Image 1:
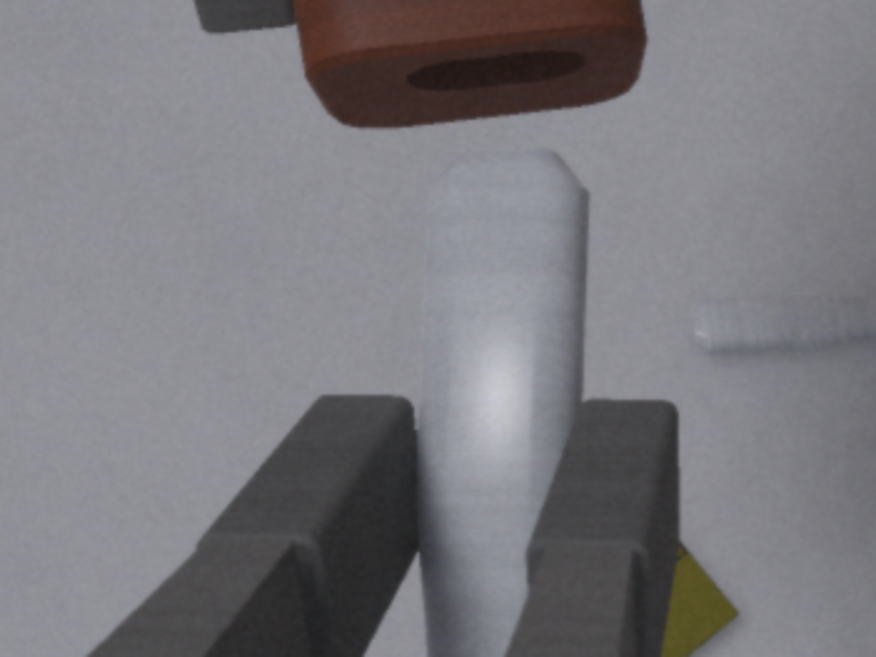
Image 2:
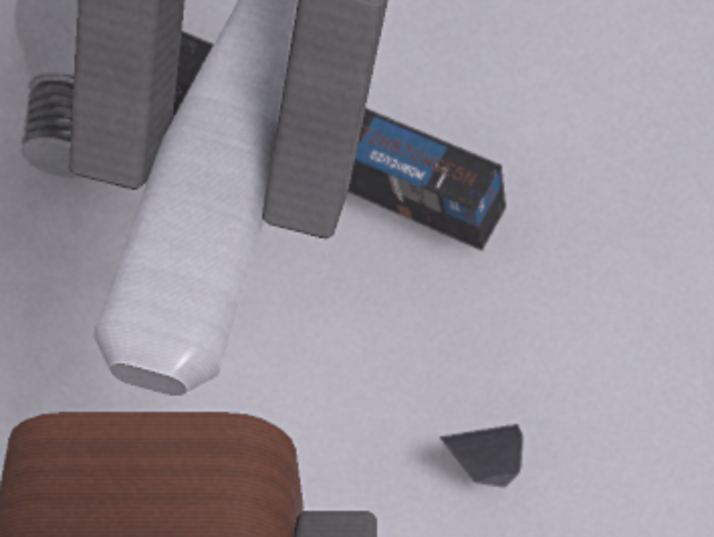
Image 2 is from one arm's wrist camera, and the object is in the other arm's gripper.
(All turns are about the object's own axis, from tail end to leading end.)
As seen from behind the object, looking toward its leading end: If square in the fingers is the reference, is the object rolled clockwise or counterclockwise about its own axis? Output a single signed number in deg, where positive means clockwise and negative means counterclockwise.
-3
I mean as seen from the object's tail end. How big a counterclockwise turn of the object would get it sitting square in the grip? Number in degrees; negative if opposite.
-3
